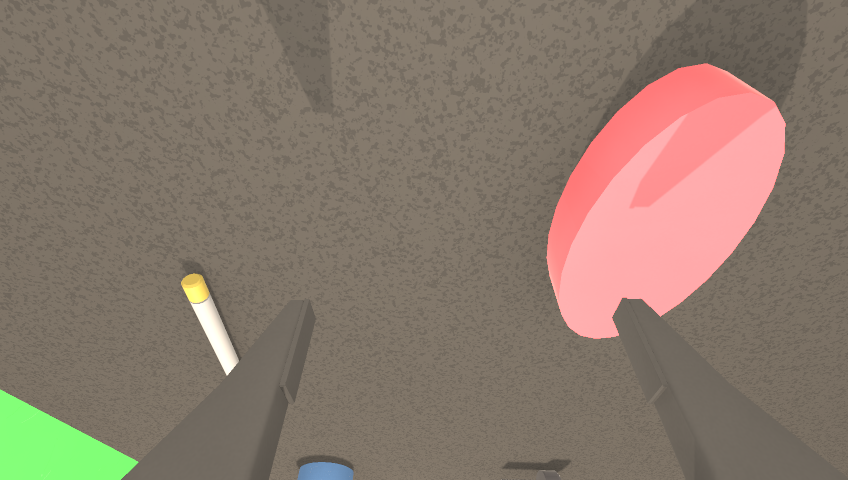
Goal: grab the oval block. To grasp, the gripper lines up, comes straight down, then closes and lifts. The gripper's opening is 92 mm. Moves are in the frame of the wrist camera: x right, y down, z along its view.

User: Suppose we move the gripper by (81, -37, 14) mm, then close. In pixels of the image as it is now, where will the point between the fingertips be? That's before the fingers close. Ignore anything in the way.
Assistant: (697, 191)

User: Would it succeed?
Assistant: Yes

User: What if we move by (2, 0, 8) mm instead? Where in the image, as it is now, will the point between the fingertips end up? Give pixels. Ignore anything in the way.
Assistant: (468, 303)

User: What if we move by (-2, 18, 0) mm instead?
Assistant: (456, 366)
